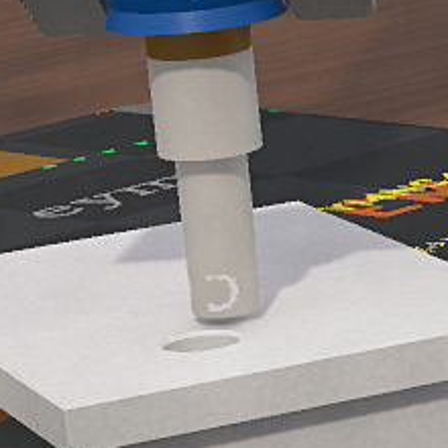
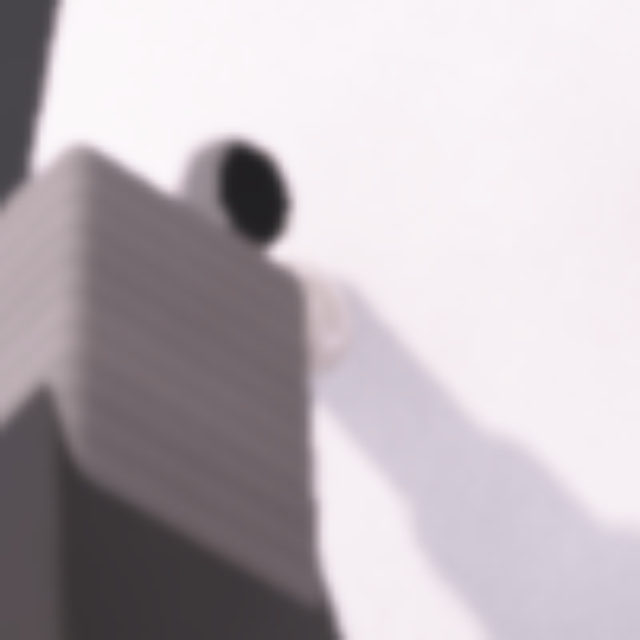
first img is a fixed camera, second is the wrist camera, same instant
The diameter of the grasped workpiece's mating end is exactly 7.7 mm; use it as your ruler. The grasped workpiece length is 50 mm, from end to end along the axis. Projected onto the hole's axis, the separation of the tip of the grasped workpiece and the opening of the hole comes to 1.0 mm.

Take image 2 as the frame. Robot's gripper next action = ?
Move the grasped workpiece 8.6 mm up in the image and 2.1 mm away from the camera. Then guide it straight in.
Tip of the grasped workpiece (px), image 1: (227, 309)
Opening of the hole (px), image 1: (201, 340)
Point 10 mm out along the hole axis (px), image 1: (190, 247)
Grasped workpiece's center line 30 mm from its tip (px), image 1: (197, 32)
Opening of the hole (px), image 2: (233, 201)
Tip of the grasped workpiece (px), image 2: (302, 318)
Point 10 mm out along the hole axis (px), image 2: (157, 228)
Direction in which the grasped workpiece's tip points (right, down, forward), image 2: [0.52, -0.17, 0.83]
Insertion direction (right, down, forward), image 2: [0.52, -0.18, 0.84]
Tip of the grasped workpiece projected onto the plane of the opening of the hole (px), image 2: (309, 315)
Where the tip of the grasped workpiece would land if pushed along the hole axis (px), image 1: (228, 319)
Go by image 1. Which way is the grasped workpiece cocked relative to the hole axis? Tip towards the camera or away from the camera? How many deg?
Away, 1 degree
